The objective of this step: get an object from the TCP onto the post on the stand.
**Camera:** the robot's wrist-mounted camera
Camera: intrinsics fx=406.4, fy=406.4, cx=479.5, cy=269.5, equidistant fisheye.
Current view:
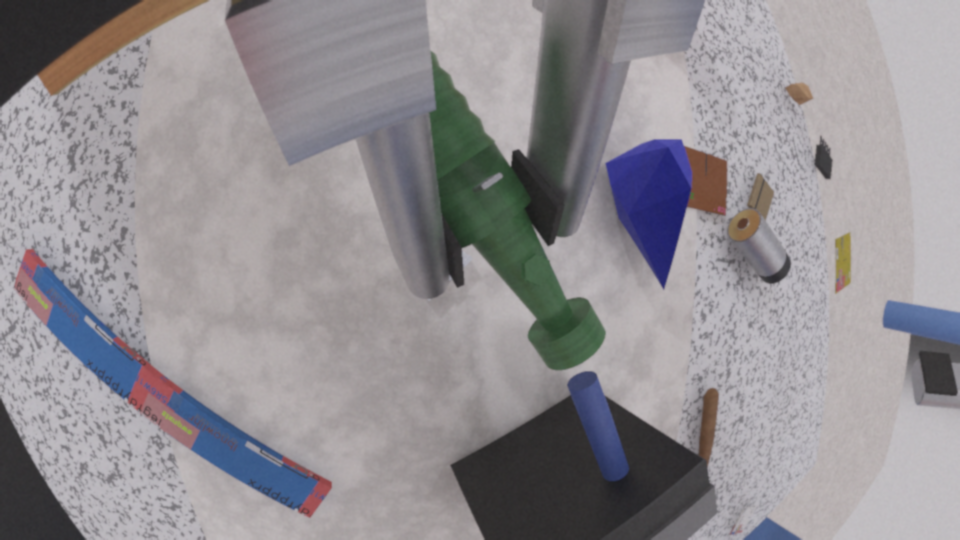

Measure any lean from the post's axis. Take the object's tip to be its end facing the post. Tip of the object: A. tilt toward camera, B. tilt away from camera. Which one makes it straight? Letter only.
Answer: A
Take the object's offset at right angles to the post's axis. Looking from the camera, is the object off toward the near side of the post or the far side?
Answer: Near side
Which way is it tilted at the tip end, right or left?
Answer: right
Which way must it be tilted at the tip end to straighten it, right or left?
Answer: left
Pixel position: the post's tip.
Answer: (582, 380)
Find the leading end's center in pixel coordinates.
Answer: (575, 346)
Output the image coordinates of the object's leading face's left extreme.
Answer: (545, 363)
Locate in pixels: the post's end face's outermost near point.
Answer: (585, 388)
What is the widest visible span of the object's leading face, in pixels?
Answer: 69
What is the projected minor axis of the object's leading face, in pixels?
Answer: 35
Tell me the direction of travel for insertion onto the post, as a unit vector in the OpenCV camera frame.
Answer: [0.40, 0.89, 0.22]
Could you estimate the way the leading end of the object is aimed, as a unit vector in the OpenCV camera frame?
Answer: [0.55, 0.80, 0.24]
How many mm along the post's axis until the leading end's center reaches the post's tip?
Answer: 13 mm
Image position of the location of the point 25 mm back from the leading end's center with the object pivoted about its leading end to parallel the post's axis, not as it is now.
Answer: (546, 272)
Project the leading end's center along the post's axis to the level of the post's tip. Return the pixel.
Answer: (588, 380)
